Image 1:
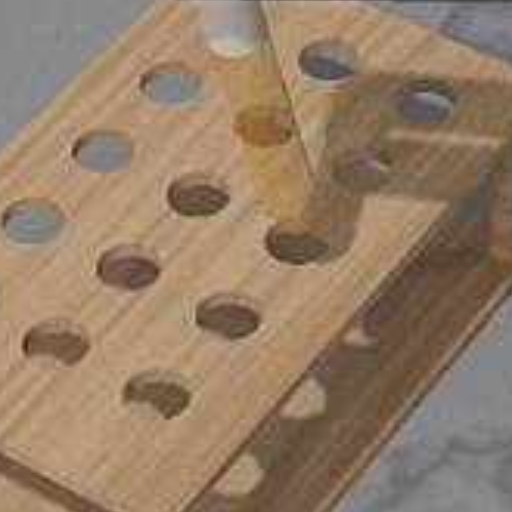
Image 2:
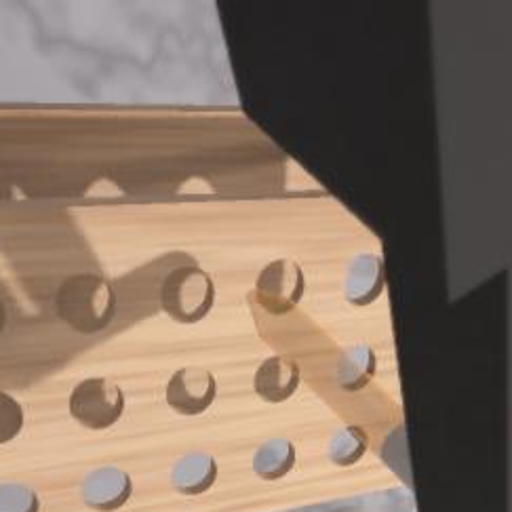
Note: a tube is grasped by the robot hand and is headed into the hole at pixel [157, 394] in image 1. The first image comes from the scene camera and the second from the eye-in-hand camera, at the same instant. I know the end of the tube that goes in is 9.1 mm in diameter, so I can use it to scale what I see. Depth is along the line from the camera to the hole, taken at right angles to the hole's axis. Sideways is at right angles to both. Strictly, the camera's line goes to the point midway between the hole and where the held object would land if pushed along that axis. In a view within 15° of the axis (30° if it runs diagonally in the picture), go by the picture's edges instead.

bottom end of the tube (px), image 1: (299, 228)
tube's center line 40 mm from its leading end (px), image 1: (245, 57)
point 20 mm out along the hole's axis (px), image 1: (149, 309)
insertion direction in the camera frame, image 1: [0.01, 0.67, 0.75]
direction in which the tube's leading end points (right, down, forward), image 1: [0.19, 0.61, 0.77]
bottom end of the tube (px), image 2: (251, 294)
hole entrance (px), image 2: (364, 280)
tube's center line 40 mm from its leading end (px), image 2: (383, 425)
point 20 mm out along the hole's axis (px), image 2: (413, 327)
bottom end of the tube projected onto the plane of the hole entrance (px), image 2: (222, 263)
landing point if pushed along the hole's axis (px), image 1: (300, 281)
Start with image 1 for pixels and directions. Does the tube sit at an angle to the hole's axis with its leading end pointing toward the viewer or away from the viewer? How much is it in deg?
away, 2.8°
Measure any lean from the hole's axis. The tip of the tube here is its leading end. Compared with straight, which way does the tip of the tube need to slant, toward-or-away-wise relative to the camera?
Toward the camera
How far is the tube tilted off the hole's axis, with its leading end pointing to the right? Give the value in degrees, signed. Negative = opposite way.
10.4
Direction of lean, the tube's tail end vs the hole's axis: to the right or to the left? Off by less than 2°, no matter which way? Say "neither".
left
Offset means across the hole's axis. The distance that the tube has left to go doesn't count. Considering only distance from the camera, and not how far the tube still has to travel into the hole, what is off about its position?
It is too far from the camera
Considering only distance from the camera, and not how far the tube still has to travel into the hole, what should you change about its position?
Move it closer to the camera
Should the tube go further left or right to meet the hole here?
left
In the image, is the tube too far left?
No
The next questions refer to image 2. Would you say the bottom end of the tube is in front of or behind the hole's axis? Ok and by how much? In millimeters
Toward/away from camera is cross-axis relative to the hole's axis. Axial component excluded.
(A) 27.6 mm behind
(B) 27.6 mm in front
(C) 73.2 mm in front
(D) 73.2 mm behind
B
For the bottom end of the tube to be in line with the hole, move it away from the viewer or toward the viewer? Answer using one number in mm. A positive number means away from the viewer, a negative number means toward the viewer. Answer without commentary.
27.6
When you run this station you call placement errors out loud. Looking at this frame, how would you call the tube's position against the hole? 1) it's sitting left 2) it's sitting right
1
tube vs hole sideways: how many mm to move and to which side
17.5 mm, right
